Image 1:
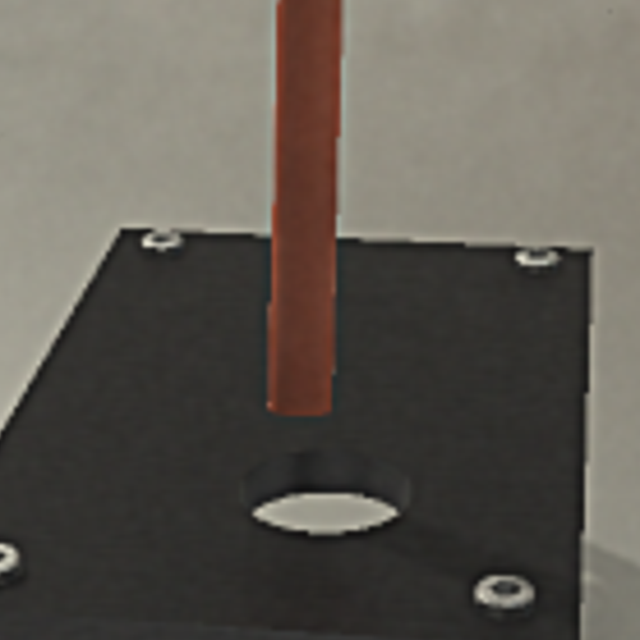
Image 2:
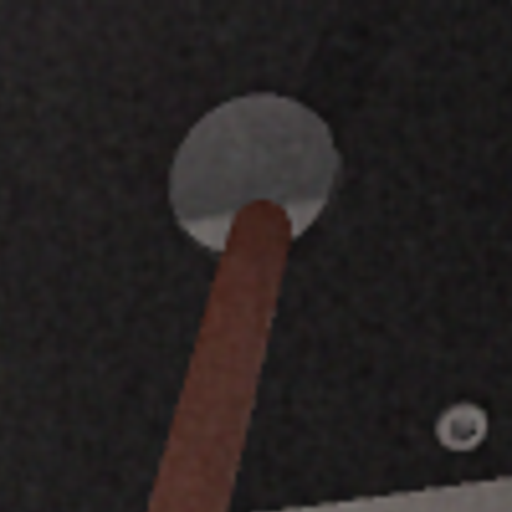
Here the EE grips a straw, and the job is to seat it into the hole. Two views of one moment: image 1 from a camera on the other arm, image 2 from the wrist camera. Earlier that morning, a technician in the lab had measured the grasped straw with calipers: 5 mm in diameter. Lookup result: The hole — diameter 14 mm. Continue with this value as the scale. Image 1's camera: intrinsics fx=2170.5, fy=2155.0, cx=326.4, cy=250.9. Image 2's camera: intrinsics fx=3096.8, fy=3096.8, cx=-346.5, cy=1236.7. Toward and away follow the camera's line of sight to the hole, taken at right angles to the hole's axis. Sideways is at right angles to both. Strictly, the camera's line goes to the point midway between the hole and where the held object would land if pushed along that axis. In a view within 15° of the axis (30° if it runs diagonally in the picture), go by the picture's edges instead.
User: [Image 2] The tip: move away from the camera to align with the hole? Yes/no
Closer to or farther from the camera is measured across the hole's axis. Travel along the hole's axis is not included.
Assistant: no

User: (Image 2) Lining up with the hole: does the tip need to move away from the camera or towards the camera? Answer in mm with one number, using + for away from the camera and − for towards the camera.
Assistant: -1.9

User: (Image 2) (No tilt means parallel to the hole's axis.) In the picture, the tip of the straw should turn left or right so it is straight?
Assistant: left

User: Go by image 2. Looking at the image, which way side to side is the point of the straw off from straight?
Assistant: Right
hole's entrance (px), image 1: (325, 489)
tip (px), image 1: (299, 407)
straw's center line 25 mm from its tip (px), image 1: (308, 96)
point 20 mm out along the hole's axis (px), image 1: (325, 259)
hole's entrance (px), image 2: (255, 182)
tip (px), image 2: (260, 231)
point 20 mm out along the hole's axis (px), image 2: (281, 248)
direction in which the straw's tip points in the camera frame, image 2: [0.23, -0.55, 0.80]
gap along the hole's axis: 7.0 mm
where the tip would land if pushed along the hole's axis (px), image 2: (252, 208)
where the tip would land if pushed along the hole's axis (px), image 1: (300, 485)

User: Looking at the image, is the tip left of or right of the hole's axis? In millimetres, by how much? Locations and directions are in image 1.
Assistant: left, 2.0 mm

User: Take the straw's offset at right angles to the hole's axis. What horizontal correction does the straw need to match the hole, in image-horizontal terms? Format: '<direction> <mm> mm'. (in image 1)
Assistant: right 2.0 mm
